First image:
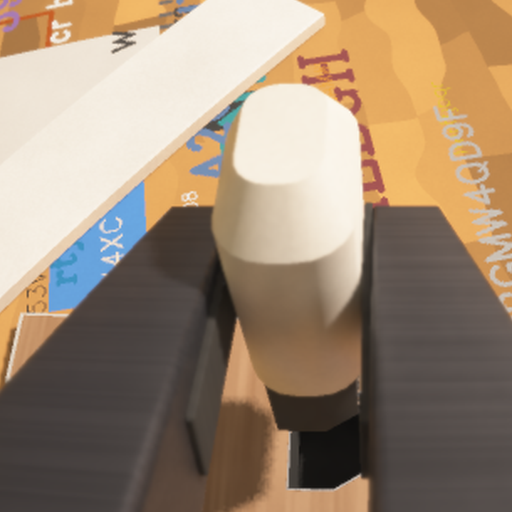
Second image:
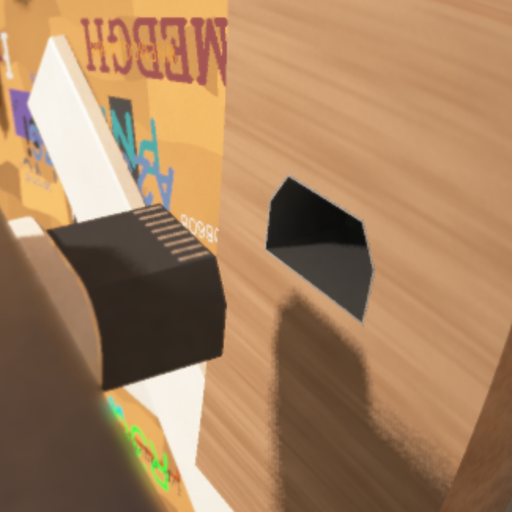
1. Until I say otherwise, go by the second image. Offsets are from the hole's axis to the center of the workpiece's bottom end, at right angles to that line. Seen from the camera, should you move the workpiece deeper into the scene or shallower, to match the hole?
Shallower

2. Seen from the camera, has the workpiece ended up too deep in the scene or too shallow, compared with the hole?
Too deep

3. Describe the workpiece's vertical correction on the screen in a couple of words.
Move it down

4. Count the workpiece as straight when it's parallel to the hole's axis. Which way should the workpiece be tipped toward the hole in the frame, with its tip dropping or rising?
rising

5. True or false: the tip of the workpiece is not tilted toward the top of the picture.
True

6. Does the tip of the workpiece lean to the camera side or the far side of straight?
It leans to the camera side, by 5°.

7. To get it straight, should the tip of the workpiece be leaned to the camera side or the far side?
Lean it 5° to the far side.
